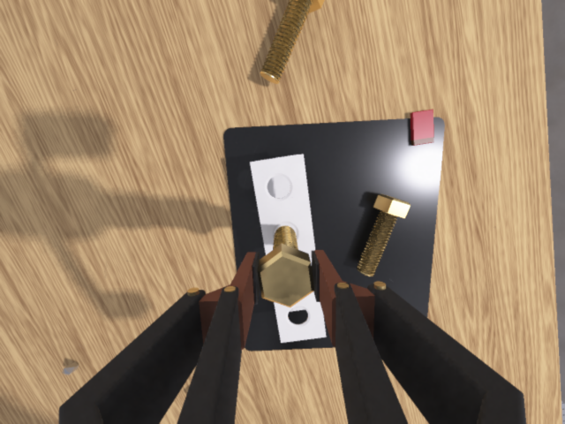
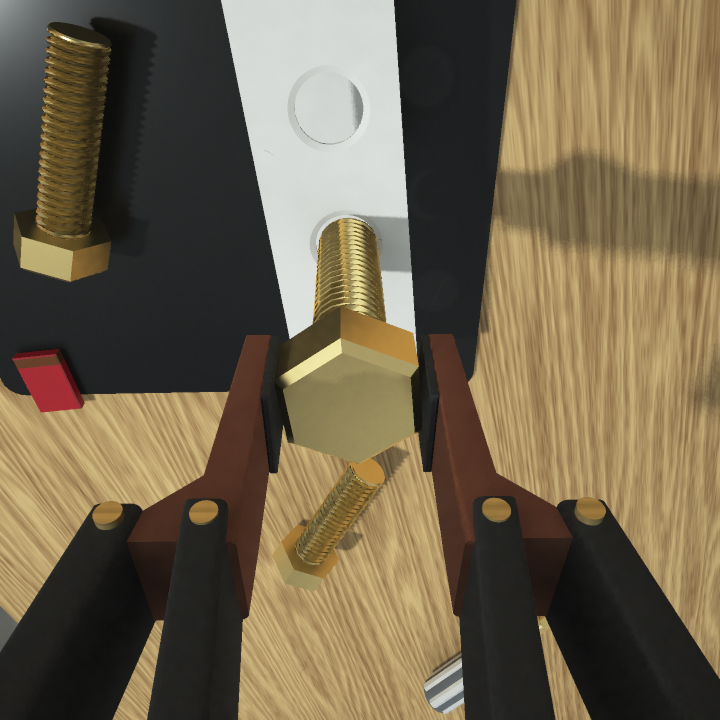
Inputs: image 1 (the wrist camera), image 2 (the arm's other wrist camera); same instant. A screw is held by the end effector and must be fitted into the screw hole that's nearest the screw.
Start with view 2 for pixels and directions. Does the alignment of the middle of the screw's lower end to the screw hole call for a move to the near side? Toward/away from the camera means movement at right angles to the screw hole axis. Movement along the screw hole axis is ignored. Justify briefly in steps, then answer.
View 2: tip at (348, 244), screw hole at (346, 245)
View 1: tip at (285, 235), screw hole at (285, 234)
Let g be the gap along the axis, d the offset away from view 2's camera, and s the offset to the right in view 2
s ≈ 0.6 mm
In view 2 it looks -0.2 mm out along the axis: 0.41 g + 0.91 d = -0.2
In view 1 it looks 1.3 mm out along the axis: 0.31 g - 0.95 d - 0.02 s = 1.3
Solving: g = 1.5 mm, d = -0.9 mm
Answer: no

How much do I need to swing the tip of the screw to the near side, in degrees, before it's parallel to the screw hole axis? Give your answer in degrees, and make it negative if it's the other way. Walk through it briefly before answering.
If it were straight, the screw would be seen about 24° from end-on
It's seen about 25° from end-on
Its rear end leans 25 - 24 = 1° to the far side, so its tip points to the near side
Answer: -1
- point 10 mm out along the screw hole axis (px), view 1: (285, 237)
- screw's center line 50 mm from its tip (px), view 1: (285, 257)
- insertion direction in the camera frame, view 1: [0.00, -0.22, 0.98]
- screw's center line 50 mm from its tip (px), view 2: (349, 324)
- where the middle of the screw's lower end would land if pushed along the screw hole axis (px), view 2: (348, 242)
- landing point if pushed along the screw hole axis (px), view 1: (285, 235)
